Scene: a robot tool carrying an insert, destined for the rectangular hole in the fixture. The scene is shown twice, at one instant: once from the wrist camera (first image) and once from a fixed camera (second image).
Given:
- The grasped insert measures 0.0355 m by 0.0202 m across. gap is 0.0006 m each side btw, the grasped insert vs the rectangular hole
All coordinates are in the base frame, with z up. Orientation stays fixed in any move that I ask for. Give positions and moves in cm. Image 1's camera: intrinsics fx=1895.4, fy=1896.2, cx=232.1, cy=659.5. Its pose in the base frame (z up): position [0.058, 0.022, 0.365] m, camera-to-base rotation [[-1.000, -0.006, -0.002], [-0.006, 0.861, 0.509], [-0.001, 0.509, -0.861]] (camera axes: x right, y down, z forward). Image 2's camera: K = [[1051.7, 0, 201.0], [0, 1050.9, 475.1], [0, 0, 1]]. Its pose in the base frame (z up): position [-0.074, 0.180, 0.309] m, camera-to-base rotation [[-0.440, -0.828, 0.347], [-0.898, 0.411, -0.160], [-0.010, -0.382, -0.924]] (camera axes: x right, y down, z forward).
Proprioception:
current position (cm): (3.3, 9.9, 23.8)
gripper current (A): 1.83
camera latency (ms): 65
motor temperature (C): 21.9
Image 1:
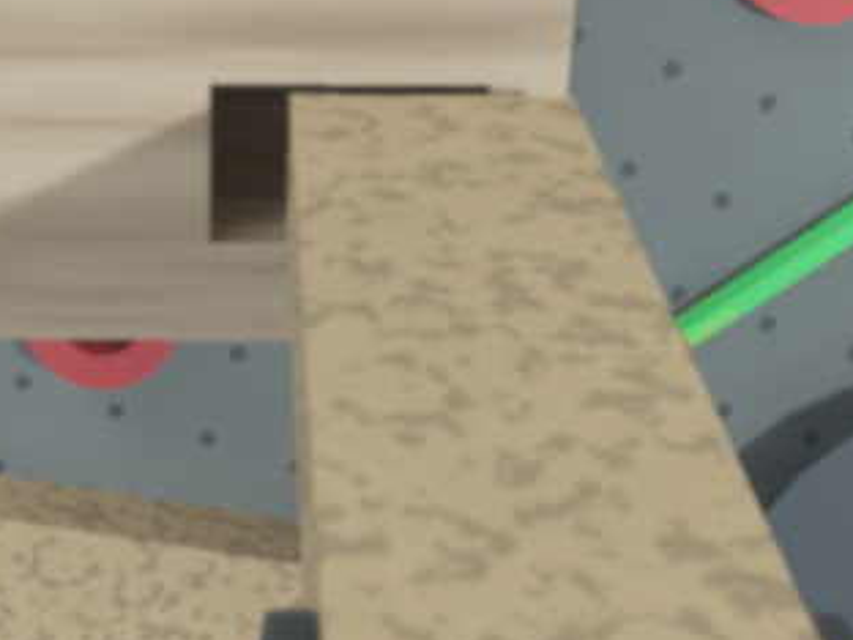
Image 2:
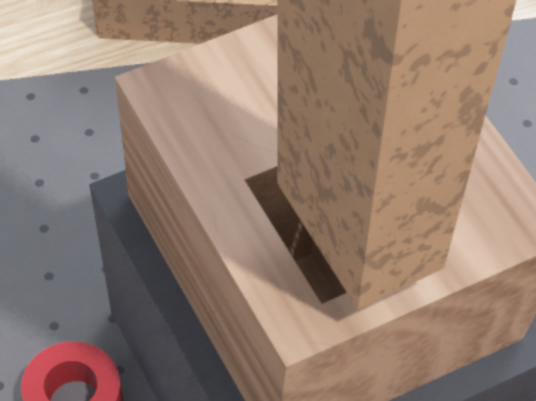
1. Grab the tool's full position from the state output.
(3.3, 9.9, 23.8)

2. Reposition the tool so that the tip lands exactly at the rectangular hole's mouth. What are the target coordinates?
(4.3, 10.1, 22.9)
